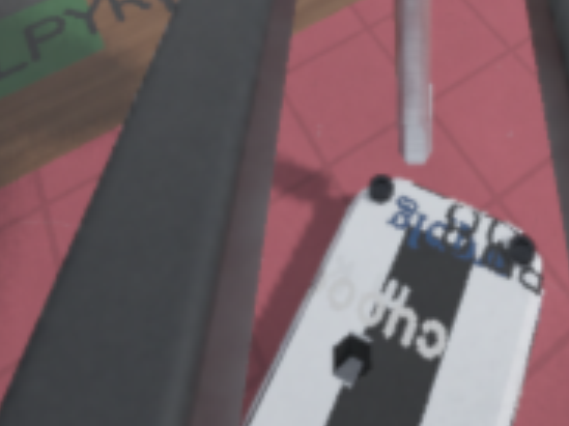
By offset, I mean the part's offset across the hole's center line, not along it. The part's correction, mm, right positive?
-14.1 mm
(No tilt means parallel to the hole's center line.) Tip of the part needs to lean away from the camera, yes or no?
Yes
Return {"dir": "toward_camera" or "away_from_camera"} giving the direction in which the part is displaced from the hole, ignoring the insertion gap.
{"dir": "away_from_camera"}
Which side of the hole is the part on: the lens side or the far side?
the far side
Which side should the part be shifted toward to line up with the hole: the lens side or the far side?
the lens side
